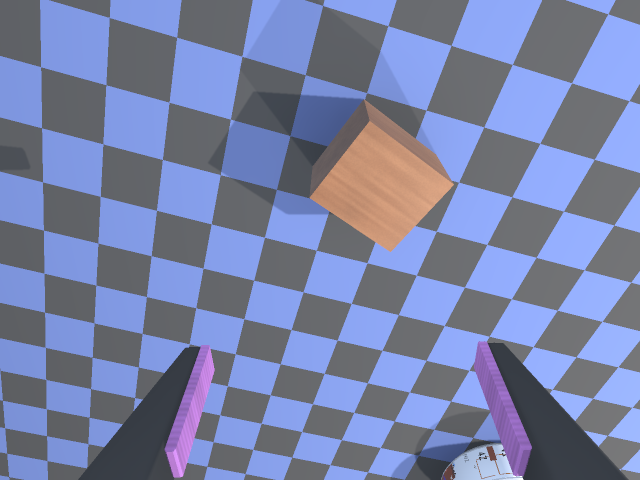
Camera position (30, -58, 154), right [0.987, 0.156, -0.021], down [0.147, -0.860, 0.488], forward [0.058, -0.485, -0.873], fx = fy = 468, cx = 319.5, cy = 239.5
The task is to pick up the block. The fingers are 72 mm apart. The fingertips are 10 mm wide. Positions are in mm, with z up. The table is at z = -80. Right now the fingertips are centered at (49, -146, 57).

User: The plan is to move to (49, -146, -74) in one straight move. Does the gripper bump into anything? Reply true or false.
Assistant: true

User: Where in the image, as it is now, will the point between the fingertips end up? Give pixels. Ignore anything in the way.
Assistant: (337, 177)

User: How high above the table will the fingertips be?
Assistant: 6 mm

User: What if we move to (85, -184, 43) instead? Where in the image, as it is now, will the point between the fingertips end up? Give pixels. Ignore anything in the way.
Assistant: (425, 420)

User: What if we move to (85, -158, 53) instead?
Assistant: (454, 392)

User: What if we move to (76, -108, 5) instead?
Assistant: (439, 173)

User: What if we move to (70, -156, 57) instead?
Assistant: (408, 390)
